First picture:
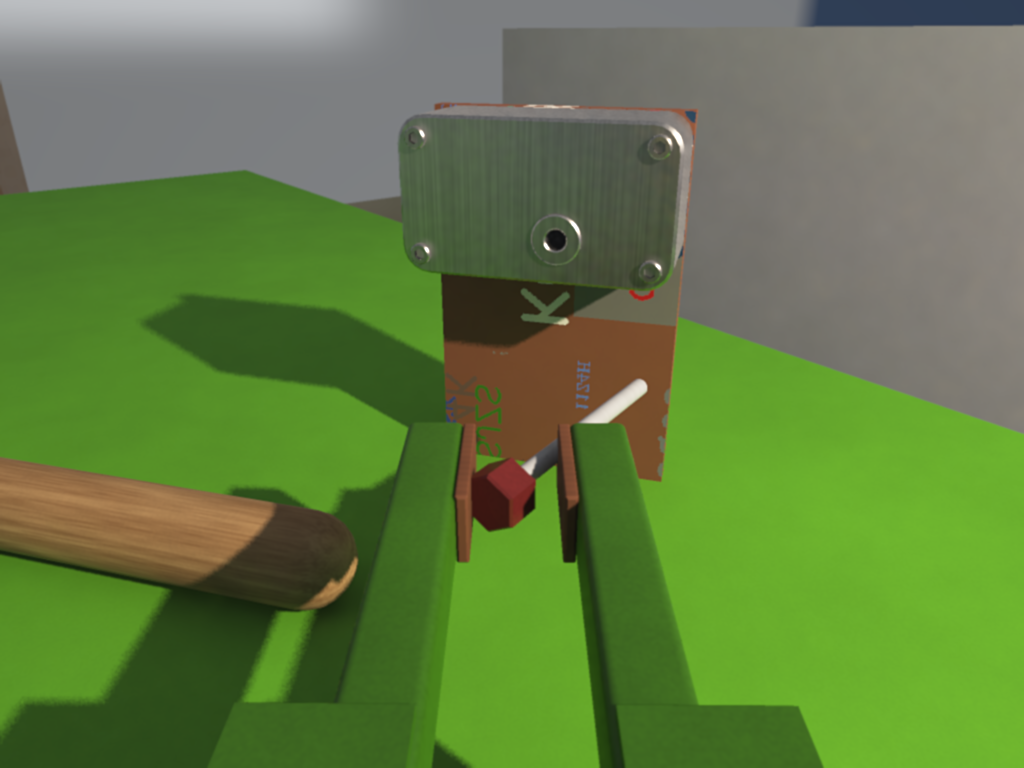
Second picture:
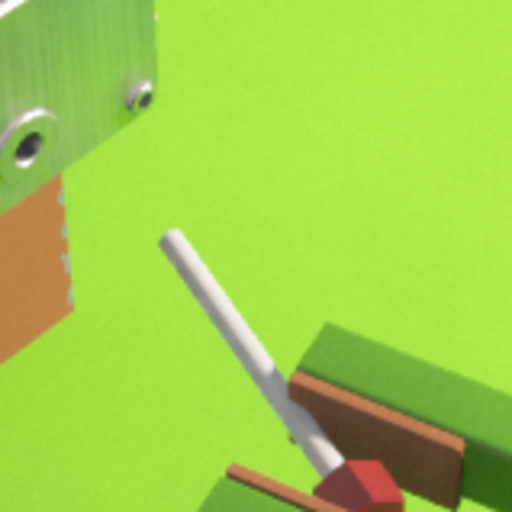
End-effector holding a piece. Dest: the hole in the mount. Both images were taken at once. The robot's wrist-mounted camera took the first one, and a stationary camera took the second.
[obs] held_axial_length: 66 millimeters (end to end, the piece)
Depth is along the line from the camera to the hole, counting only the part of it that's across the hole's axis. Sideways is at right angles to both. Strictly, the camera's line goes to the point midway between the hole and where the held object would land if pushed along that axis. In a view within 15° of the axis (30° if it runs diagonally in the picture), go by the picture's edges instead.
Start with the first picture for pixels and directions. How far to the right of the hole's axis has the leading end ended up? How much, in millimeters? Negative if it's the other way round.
+36.8

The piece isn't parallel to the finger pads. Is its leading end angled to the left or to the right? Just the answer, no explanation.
right

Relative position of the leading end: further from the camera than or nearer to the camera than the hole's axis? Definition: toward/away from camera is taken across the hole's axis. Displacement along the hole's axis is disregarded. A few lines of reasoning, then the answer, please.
The first picture: leading end at (639, 386), hole at (555, 240)
The second picture: leading end at (170, 240), hole at (29, 148)
Let g be the gap along the axis, d the offset away from the first picture's camera, and s the offset to the right in the first picture
s ≈ 36.8 mm
In the first picture it looks 10.7 mm out along the axis: 0.33 g + 0.91 d - 0.27 s = 10.7
In the second picture it looks 27.4 mm out along the axis: 0.83 g + 0.29 d + 0.47 s = 27.4
Solving: g = 4.9 mm, d = 20.9 mm
=> further

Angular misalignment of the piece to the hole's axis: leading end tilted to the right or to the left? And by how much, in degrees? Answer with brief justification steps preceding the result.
Leading end at (639, 386)
50 mm back along its center line: (533, 469)
If it were straight, that would be at (604, 488)
The difference has a component of 69.6 px to the left
At about 4.97 px/mm, that's 69.6 / 4.97 = 14.0 mm
Its back end leans asin(14.0 / 50) = 16° that way, so its leading end points to the right
=> 16 degrees right
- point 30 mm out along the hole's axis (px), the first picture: (522, 273)
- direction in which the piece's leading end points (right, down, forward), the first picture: [0.56, -0.34, 0.75]
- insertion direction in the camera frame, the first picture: [0.28, -0.40, 0.87]
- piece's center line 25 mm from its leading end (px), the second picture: (241, 341)
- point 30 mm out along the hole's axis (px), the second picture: (166, 248)
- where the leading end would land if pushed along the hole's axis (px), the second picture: (150, 226)
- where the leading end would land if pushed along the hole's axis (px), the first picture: (641, 379)

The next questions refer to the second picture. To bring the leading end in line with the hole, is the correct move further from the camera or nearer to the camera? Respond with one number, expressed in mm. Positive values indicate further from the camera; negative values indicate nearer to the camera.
-42.4

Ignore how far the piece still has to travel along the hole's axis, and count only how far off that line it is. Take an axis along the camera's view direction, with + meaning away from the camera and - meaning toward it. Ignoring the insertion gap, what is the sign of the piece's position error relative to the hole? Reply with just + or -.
+
